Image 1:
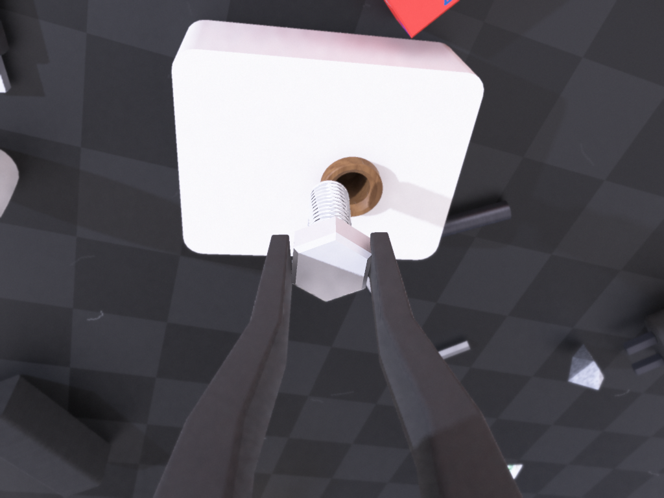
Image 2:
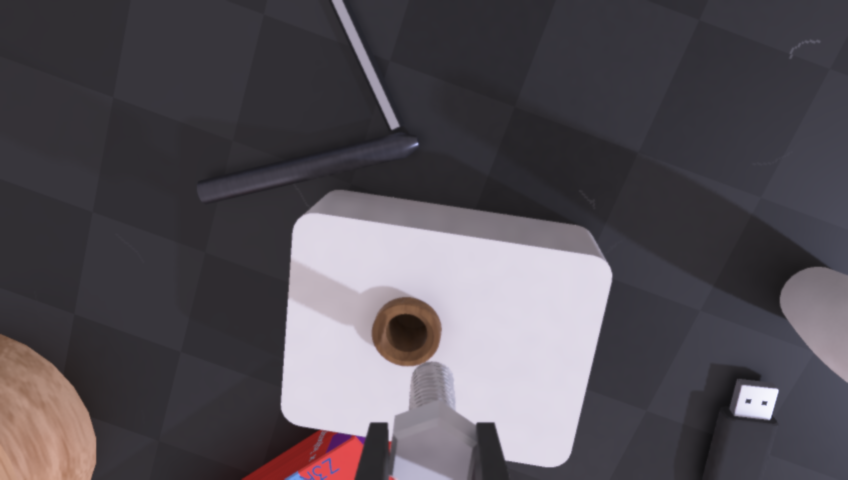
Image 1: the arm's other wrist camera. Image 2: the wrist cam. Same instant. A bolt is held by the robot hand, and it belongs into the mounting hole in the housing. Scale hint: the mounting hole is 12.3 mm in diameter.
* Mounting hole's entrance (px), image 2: (405, 336)
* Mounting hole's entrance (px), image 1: (352, 191)
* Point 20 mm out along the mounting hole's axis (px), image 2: (396, 369)

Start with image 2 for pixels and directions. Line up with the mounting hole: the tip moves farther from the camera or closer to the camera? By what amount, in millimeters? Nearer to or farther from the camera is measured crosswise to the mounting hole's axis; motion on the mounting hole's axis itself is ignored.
Closer, 4.6 mm
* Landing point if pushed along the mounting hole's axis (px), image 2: (435, 357)
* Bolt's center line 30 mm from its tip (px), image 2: (432, 448)
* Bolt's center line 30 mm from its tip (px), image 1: (330, 259)
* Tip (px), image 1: (328, 197)
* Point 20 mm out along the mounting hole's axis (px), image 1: (361, 227)
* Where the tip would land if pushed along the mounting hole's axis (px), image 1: (325, 176)

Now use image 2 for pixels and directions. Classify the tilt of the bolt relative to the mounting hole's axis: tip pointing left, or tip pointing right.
Left

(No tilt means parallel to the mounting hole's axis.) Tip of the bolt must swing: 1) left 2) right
2
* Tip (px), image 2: (432, 379)
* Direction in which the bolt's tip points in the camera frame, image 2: [0.00, -0.32, 0.95]

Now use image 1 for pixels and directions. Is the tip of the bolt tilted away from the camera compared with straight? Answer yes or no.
yes
